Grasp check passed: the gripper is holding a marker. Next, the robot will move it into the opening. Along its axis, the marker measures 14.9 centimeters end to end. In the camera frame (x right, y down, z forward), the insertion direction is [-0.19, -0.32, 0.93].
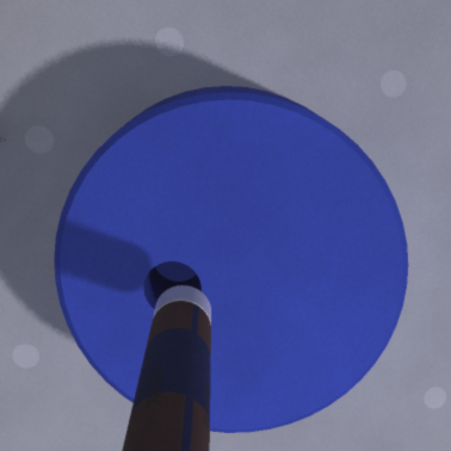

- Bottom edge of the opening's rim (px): (175,315)
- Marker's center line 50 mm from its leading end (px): (174,382)
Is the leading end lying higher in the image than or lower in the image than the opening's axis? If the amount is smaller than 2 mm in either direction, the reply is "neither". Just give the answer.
neither
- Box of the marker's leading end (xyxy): [159, 288, 207, 333]
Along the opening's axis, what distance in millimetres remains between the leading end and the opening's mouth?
Hard to tell when looking along the axis: about 12 to 37 mm. A look from the side would help.
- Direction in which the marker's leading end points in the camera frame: [-0.19, -0.32, 0.93]
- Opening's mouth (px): (172,288)
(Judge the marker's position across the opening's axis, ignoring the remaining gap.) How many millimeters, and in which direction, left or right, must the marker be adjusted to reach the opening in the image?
3.6 mm, left
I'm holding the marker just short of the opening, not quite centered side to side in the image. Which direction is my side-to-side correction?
Leftward.
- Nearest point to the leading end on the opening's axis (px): (168,312)
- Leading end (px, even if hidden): (183,310)
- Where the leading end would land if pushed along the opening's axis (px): (186,287)
